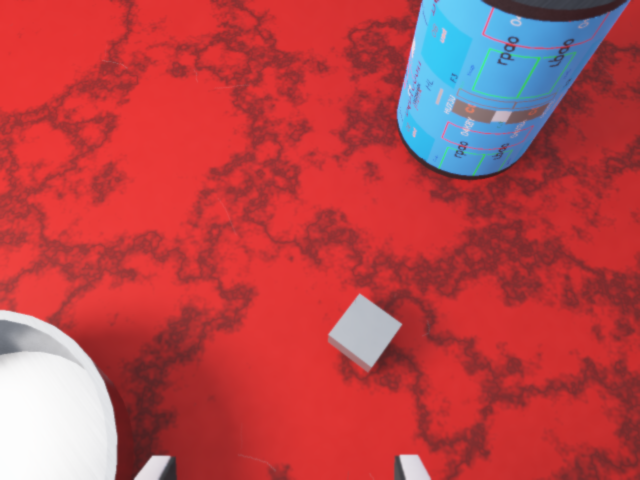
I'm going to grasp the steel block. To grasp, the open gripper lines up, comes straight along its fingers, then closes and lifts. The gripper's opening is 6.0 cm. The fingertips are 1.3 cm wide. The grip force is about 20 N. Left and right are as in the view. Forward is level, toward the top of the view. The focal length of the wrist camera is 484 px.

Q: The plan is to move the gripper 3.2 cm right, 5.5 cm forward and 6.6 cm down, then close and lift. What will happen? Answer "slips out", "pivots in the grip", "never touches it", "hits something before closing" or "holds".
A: holds

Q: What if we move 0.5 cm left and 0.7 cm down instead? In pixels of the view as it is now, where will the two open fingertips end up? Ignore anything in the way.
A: [167, 475] and [374, 474]
